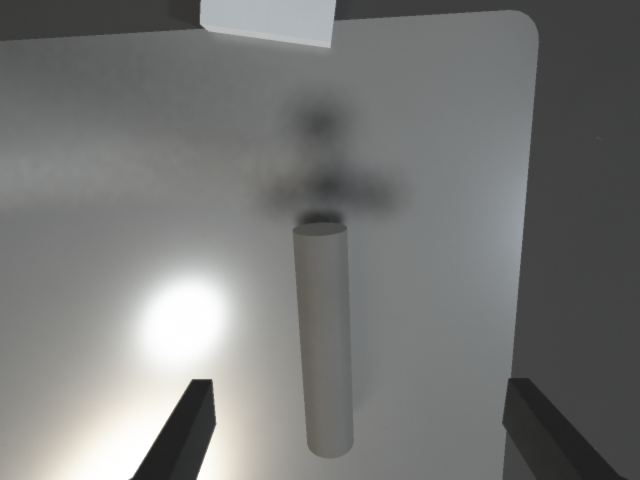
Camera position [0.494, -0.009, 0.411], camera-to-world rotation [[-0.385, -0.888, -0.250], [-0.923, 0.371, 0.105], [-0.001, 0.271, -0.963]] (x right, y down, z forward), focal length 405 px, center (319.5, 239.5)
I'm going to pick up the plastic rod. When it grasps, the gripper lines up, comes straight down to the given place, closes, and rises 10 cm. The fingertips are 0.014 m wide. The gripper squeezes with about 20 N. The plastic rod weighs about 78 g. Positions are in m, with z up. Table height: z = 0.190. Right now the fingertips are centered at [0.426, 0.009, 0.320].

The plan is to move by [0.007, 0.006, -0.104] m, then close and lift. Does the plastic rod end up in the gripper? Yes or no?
No

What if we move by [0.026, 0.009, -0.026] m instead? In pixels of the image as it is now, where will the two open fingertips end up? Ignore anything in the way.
[170, 290] and [416, 289]

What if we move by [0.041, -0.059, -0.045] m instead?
[354, 155] and [586, 154]

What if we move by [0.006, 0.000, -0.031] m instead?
[229, 325] and [458, 324]

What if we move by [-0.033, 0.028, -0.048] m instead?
[219, 412] and [407, 412]

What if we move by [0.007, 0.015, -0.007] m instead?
[160, 383] and [432, 382]

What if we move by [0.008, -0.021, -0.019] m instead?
[282, 317] and [539, 316]

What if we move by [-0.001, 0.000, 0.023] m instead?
[188, 476] and [553, 475]

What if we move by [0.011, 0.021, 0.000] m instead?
[123, 396] and [414, 395]
